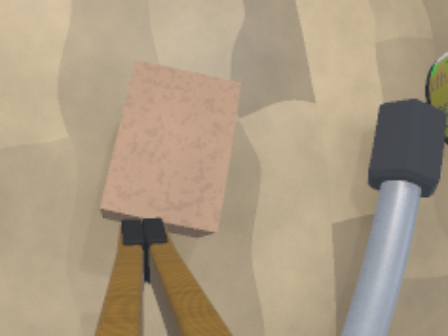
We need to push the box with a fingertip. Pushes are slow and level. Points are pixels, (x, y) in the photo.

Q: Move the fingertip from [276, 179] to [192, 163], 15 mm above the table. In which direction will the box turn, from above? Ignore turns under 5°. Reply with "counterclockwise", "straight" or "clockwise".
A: straight
